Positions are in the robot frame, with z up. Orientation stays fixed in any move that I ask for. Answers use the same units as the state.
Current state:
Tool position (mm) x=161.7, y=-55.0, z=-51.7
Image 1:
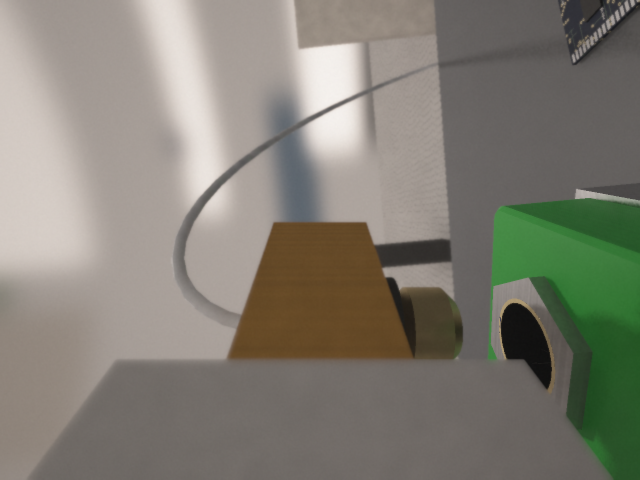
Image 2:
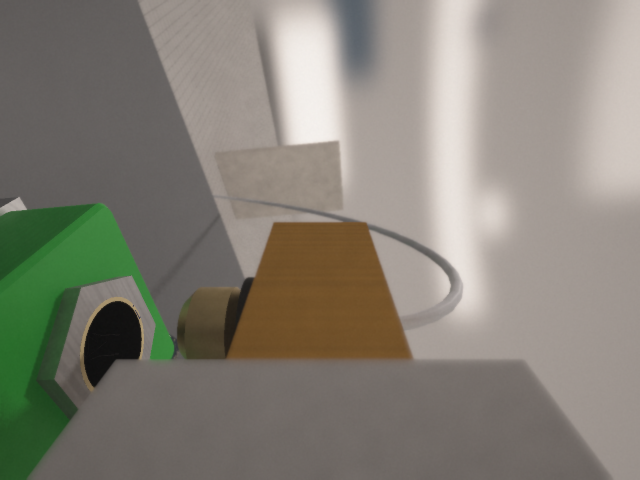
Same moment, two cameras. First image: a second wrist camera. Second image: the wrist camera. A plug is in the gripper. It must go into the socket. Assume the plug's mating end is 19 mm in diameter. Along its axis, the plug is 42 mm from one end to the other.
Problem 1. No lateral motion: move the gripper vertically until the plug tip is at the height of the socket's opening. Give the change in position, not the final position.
x=0.0, y=0.0, z=-13.3
